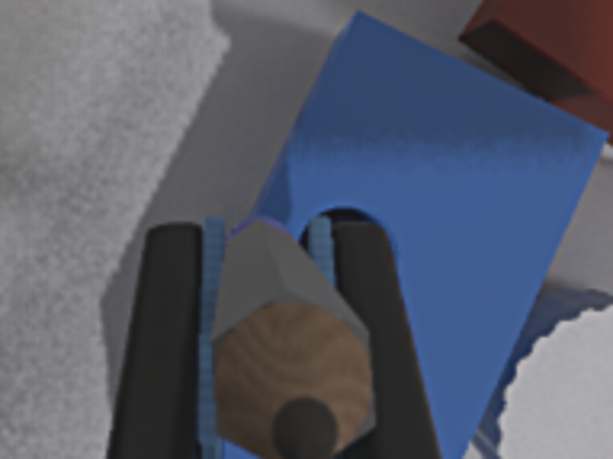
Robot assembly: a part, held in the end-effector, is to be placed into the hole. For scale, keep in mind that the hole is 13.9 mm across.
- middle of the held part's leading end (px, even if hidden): (259, 251)
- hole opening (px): (345, 256)
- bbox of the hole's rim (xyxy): [296, 206, 394, 306]
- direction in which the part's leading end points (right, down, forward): [0.00, 0.13, 0.99]

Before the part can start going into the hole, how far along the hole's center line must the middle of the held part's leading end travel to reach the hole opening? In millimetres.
Hard to tell from nearly end-on: probably 0 to 15 mm. A side view would help.
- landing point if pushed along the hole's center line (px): (258, 249)
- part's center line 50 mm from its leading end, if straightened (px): (272, 290)
